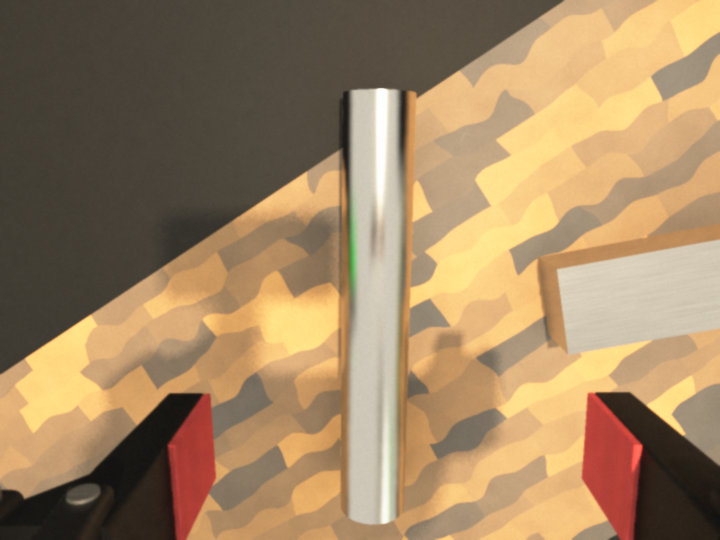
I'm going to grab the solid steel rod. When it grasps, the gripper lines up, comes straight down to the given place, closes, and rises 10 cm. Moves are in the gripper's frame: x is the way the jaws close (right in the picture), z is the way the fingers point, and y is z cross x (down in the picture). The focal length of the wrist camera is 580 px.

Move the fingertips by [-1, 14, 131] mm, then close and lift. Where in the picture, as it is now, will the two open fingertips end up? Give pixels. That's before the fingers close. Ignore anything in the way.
[291, 326] and [475, 325]

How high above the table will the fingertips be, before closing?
37 mm

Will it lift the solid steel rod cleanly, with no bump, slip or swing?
No.

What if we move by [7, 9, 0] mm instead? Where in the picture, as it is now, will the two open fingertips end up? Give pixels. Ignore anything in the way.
[245, 474] and [610, 474]

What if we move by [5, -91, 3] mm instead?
[213, 8] and [634, 0]
